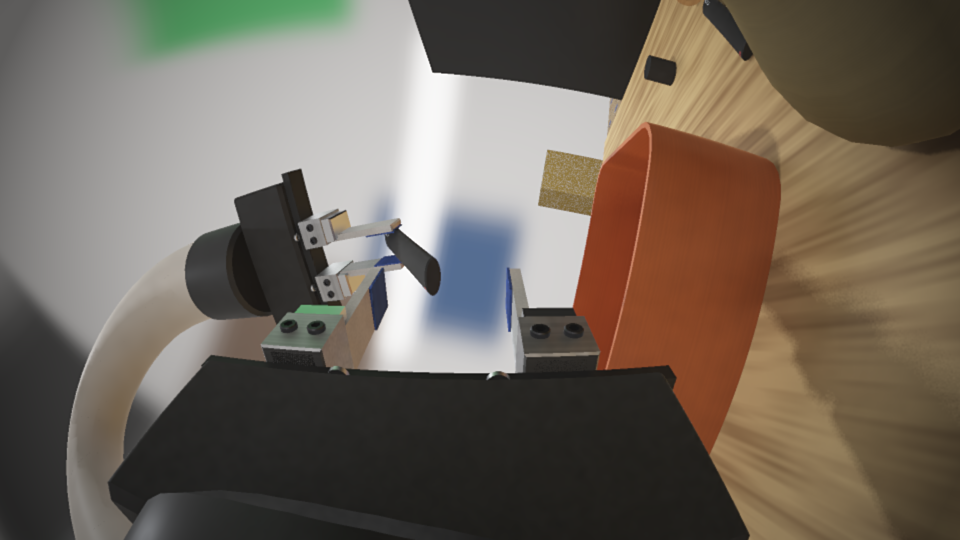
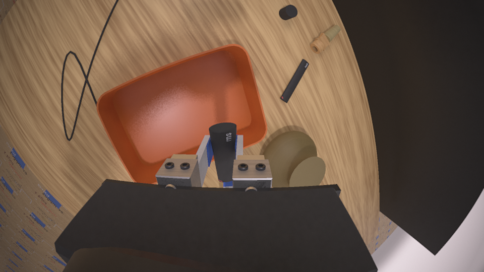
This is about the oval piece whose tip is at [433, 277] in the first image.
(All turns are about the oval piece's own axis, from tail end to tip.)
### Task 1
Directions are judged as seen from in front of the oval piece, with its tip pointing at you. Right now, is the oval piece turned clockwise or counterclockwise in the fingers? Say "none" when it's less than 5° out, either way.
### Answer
Clockwise
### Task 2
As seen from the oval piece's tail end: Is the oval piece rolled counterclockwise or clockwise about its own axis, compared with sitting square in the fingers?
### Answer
Counterclockwise
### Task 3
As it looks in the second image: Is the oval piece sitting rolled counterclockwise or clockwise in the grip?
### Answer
Counterclockwise
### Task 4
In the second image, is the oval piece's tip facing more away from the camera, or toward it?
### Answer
Away
